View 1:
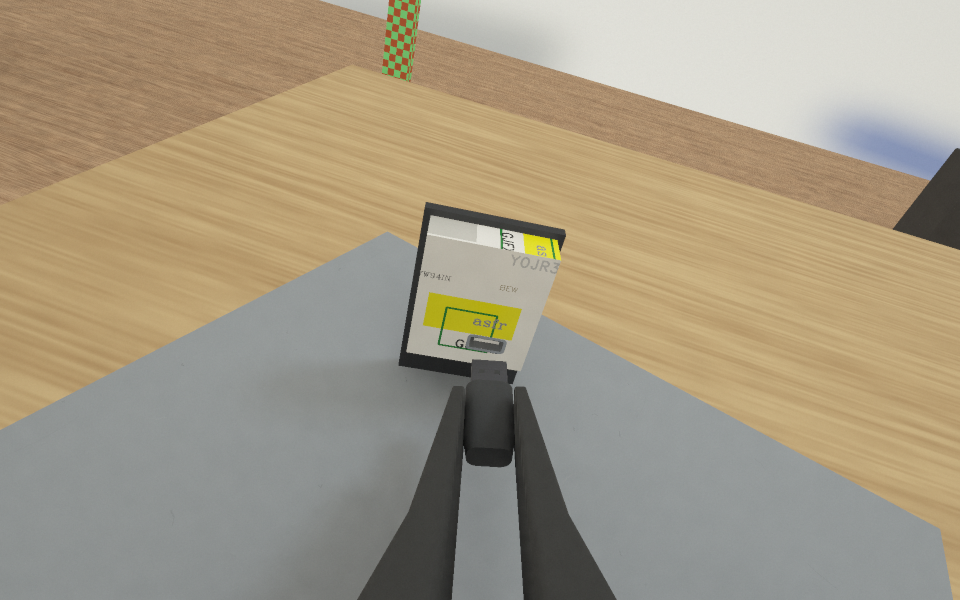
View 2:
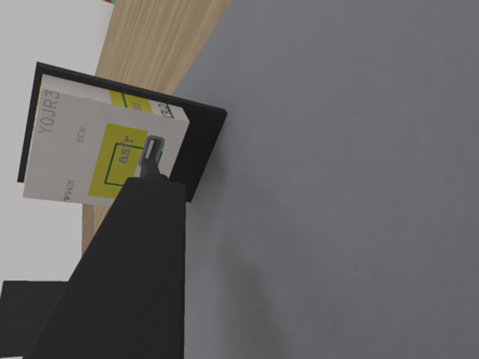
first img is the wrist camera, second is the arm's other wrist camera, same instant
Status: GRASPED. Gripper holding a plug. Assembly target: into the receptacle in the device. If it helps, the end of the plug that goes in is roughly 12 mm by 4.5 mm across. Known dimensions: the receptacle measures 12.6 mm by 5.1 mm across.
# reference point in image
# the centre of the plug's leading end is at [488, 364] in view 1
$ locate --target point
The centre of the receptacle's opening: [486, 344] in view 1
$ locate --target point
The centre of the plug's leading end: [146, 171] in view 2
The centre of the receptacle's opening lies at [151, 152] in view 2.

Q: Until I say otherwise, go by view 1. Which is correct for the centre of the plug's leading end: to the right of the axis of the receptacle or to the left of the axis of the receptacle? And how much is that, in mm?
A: 1.0 mm right
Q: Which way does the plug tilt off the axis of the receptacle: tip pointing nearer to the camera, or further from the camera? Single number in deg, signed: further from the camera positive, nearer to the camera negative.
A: 0
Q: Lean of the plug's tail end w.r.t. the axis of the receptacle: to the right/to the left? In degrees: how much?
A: 0°
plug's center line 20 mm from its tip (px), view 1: [488, 409]
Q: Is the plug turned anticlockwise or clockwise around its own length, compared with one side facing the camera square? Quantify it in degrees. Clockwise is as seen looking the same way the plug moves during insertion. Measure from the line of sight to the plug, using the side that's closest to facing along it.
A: 5° clockwise
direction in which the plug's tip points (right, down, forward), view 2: [-0.34, -0.56, 0.75]
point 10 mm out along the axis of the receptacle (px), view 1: [485, 362]
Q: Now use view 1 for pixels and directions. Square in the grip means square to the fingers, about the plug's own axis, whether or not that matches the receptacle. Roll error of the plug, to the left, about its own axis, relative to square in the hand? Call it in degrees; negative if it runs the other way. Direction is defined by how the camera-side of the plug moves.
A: -5
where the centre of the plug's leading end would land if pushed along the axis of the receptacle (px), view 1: [488, 335]
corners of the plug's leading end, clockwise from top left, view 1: [472, 358], [506, 361], [505, 370], [471, 367]
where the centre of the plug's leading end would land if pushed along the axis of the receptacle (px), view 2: [140, 150]
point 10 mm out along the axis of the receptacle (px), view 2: [155, 165]
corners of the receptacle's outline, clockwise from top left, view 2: [149, 137], [162, 139], [153, 166], [140, 164]
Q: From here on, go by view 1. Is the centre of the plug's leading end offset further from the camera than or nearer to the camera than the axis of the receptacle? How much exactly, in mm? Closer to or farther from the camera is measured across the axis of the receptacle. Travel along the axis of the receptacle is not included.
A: 4.5 mm nearer
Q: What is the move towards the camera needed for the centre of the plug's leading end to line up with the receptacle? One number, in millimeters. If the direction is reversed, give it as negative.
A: -4.5
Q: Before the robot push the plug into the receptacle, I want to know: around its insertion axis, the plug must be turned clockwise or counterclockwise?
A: Clockwise
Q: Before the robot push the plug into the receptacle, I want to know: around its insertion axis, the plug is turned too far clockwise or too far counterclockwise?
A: Too far counterclockwise
